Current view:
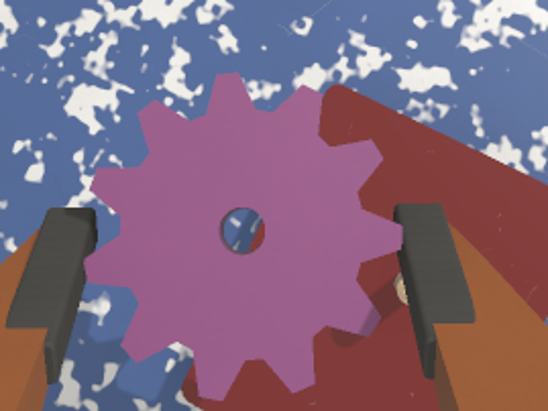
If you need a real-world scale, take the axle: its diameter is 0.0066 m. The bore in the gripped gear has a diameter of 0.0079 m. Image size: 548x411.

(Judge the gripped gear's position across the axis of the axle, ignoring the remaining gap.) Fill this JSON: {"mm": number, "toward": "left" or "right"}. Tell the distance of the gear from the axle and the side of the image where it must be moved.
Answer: {"mm": 32.5, "toward": "right"}
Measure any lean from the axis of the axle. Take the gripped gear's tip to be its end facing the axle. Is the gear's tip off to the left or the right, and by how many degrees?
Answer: The left, 5°
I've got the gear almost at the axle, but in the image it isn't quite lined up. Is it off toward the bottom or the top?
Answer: top
